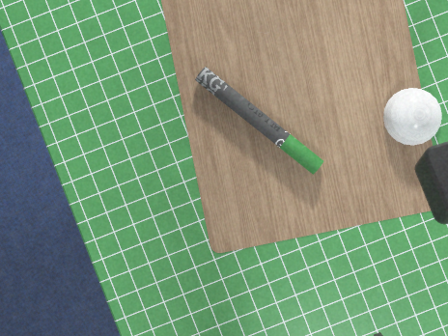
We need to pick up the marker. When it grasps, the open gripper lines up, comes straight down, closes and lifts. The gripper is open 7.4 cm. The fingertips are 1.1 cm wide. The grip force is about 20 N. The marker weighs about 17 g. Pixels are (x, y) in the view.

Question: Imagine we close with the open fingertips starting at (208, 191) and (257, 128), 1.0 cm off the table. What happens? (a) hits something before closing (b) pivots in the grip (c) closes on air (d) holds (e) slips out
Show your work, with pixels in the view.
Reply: Way in: a finger hits the marker at (264, 127).
Answer: a
